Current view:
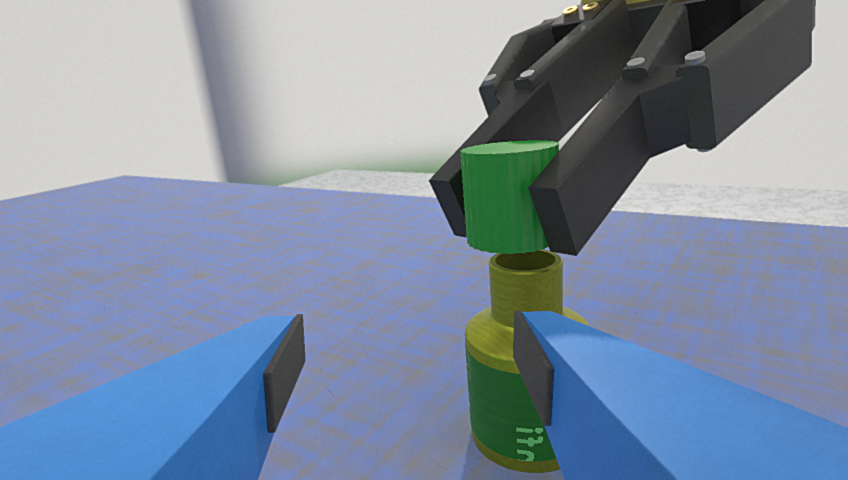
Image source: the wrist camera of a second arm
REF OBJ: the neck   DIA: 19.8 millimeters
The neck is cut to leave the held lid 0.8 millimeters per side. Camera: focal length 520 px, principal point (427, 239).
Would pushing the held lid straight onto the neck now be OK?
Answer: No. Move the held lid 3.0 mm right and 1.0 mm towards the camera. Then slide it straight on.
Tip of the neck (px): (525, 259)
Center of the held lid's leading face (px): (513, 239)
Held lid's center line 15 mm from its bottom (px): (510, 184)
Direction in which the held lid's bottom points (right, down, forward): [0.09, 0.96, 0.27]
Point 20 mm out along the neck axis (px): (523, 187)
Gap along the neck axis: 5.5 mm
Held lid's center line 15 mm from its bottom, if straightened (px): (511, 185)
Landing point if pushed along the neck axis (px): (514, 258)
